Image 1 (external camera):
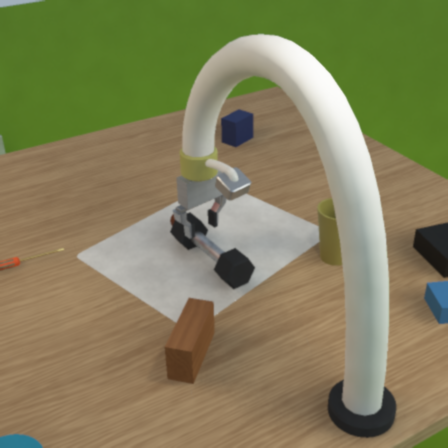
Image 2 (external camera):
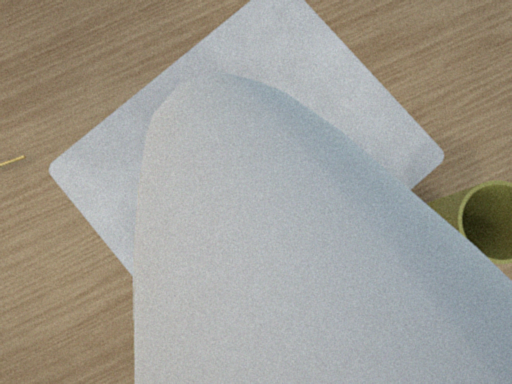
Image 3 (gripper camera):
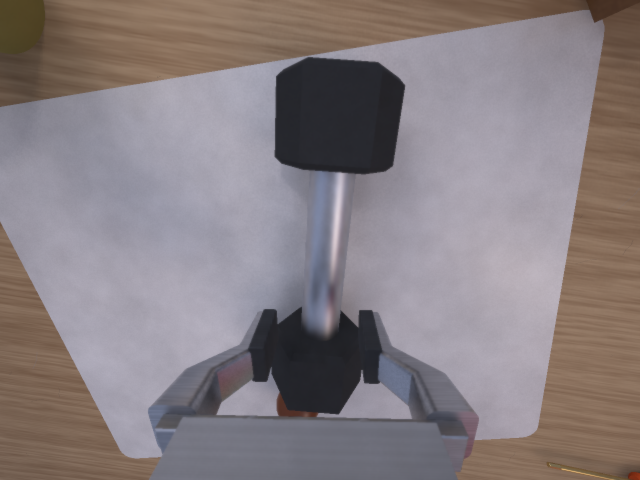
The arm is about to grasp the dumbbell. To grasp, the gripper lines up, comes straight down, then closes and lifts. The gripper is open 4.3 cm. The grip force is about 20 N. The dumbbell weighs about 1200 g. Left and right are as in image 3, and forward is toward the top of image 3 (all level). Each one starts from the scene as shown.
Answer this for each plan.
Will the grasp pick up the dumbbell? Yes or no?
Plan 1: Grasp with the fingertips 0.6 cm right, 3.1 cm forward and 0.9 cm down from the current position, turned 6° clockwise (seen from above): No
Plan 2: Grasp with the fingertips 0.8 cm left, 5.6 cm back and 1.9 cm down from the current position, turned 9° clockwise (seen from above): No
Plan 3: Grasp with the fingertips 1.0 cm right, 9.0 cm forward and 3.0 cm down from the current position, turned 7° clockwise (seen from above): No
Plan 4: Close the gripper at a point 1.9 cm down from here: No
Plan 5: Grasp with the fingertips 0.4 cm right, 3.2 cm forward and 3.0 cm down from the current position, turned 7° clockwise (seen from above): Yes
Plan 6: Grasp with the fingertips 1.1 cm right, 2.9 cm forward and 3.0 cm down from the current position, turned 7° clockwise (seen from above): Yes
